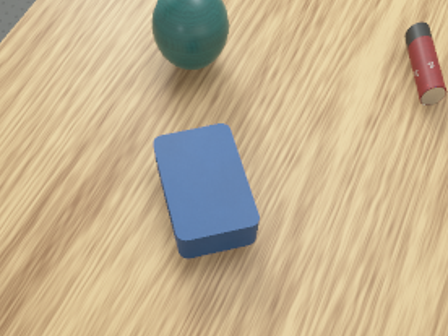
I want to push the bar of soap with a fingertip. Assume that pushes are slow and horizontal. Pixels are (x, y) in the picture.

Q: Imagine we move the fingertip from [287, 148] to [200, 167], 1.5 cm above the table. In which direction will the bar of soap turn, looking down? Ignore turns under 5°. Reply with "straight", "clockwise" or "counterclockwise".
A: counterclockwise

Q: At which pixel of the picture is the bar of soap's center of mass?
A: [204, 190]

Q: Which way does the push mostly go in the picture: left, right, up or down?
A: left
